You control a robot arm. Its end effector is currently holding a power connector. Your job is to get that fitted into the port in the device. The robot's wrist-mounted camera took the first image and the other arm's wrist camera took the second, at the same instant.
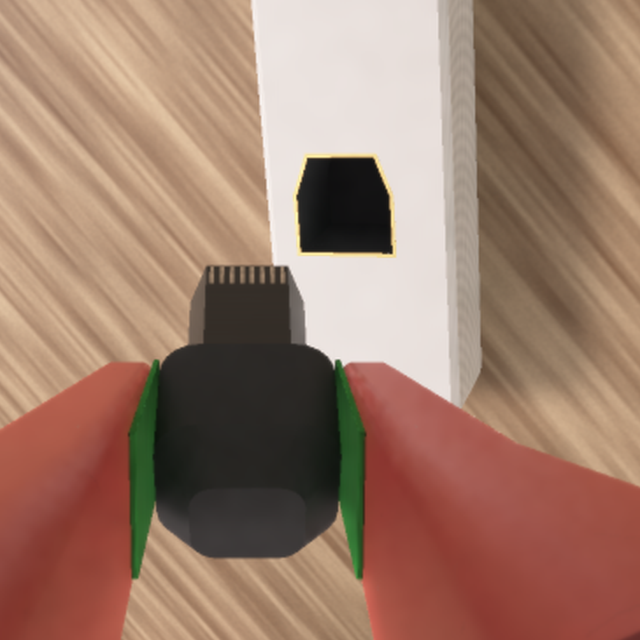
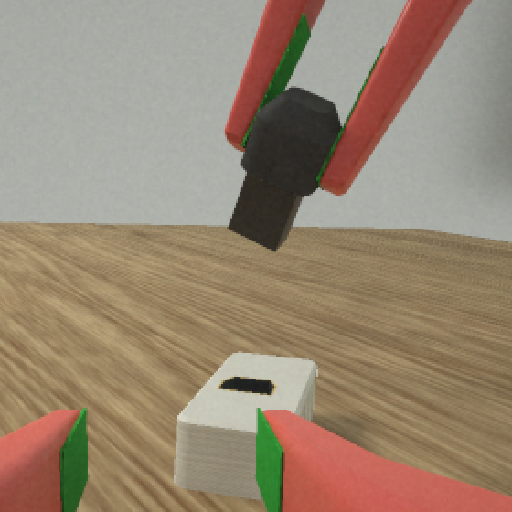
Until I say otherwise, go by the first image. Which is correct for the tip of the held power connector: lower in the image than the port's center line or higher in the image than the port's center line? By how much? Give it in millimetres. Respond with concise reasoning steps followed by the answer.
Tip at (247,310), port at (343,205)
Gap along the axis ≈ 45.1 mm
Pushed straight in, it lands at (344,217)
Its miss has a component of 11.9 px down in the image
Scale that way ≈ 6.1 px/mm
Offset = 11.9 / 6.1 = 2.0 mm
=> Lower, 2.0 mm

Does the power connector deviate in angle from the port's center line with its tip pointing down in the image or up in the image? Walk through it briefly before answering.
Tip at (247,310)
30 mm back along its center line: (247,475)
If it were straight, that would be at (153,399)
The difference has a component of 73.9 px down in the image
At about 8.09 px/mm, that's 73.9 / 8.09 = 9.1 mm
Its back end leans asin(9.1 / 30) = 18° that way, so its tip points up in the image
=> Up

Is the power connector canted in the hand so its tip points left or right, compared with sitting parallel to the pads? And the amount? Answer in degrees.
0°

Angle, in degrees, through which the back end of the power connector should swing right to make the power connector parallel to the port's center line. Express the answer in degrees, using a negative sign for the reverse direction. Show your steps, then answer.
Tip at (247,310)
30 mm back along its center line: (247,475)
If it were straight, that would be at (153,399)
The difference has a component of 82.8 px right
At about 8.45 px/mm, that's 82.8 / 8.45 = 9.8 mm
Its back end leans asin(9.8 / 30) = 19° that way, so its tip points left
=> -19

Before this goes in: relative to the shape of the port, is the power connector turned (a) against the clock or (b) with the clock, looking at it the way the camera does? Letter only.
b

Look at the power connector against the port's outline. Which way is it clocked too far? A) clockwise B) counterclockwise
A

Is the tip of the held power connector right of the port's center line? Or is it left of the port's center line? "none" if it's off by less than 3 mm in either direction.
none
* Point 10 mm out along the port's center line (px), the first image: (324,222)
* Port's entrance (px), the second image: (248,385)
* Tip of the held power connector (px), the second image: (260,231)
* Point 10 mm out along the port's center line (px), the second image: (251,352)
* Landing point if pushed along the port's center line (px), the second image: (247,386)
